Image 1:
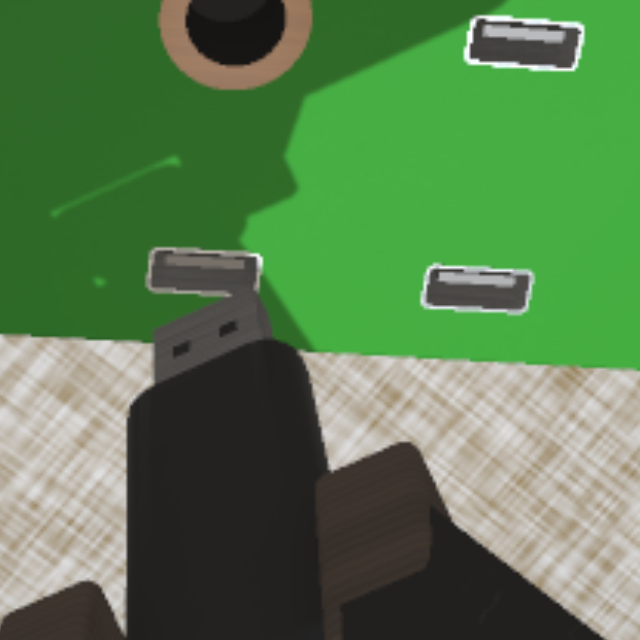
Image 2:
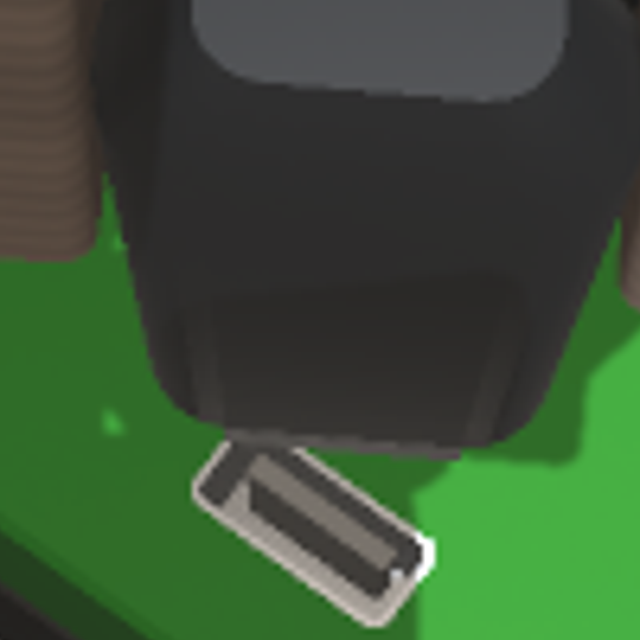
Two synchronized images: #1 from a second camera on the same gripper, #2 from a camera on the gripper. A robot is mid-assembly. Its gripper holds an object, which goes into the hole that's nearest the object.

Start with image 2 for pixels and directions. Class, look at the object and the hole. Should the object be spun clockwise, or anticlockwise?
clockwise

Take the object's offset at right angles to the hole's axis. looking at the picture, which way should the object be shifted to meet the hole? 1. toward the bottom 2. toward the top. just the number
1

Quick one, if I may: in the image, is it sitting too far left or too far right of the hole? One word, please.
right

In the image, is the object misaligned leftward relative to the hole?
No
